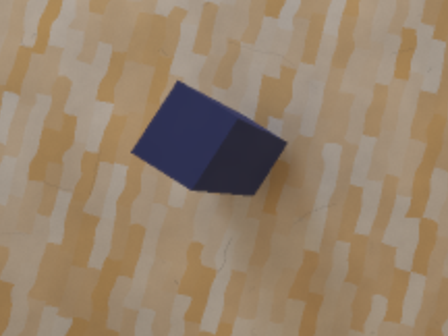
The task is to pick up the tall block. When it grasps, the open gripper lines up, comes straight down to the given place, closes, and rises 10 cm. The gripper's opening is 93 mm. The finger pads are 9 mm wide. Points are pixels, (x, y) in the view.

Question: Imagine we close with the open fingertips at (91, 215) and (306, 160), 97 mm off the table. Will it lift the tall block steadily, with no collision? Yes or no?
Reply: No
